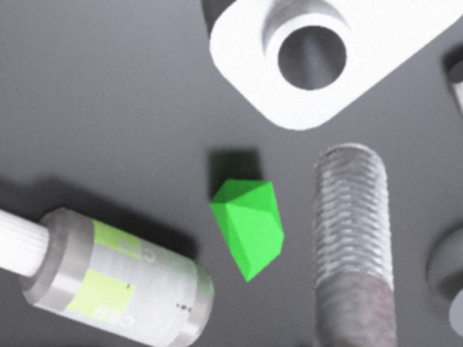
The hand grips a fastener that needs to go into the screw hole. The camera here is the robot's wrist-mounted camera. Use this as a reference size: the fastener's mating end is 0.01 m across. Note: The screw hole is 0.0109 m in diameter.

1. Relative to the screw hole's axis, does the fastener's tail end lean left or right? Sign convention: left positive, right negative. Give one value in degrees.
+10
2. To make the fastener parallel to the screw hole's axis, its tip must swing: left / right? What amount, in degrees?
10° left
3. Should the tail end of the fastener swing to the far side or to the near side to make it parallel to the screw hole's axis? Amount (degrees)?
2° to the far side
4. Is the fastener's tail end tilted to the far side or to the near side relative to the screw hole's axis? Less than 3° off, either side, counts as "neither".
neither
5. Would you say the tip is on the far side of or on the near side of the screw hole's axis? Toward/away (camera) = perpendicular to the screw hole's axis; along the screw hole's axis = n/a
Far side
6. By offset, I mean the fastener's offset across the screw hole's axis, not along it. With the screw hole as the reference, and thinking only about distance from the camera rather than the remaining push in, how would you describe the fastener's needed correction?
Closer to the camera
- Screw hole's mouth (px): (312, 58)
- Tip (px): (349, 171)
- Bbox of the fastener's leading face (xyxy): [313, 141, 384, 199]
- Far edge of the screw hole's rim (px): (322, 89)
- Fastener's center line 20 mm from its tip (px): (352, 272)
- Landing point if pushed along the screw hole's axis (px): (313, 62)
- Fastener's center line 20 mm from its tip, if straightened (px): (382, 269)
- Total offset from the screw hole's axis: 1 mm
